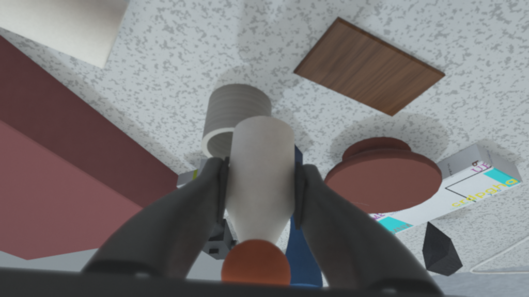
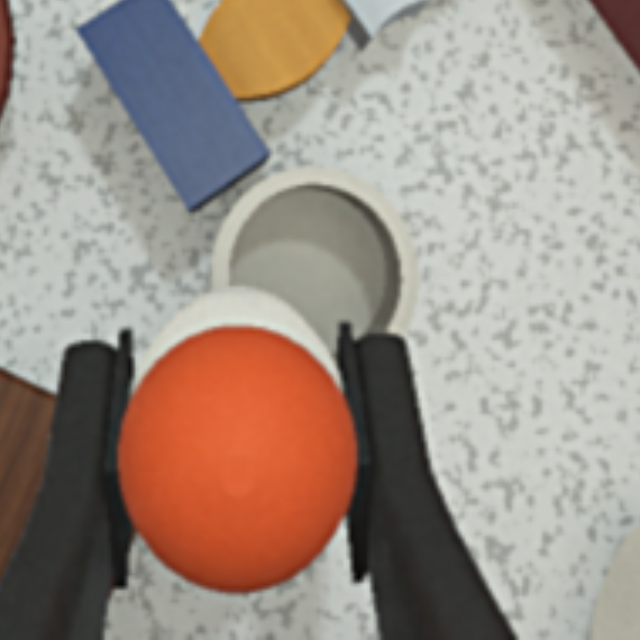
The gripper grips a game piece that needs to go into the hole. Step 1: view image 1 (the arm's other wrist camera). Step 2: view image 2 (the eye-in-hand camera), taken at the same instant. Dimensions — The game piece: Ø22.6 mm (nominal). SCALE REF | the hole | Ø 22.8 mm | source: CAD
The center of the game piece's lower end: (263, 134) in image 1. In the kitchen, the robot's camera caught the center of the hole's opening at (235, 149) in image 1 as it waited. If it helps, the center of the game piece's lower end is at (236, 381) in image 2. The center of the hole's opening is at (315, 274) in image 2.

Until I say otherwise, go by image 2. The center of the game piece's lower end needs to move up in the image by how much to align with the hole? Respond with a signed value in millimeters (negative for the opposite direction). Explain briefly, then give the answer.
Leading end at (236, 381), hole at (315, 274)
Gap along the axis ≈ 1.3 mm
Pushed straight in, it lands at (236, 380)
Its miss has a component of 106.0 px down in the image
Scale that way ≈ 8.38 px/mm
Offset = 106.0 / 8.38 = 12.6 mm
Answer: 12.6
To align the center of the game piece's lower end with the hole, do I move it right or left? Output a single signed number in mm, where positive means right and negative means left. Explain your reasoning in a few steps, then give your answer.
Leading end at (236, 381), hole at (315, 274)
Gap along the axis ≈ 1.3 mm
Pushed straight in, it lands at (236, 380)
Its miss has a component of 79.5 px left
Scale that way ≈ 7.73 px/mm
Offset = 79.5 / 7.73 = 10.3 mm
Answer: 10.3
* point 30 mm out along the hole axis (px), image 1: (227, 218)
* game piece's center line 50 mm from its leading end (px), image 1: (256, 270)
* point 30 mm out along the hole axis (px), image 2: (333, 283)
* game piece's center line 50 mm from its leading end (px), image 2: (237, 450)
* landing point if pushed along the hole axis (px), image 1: (264, 132)
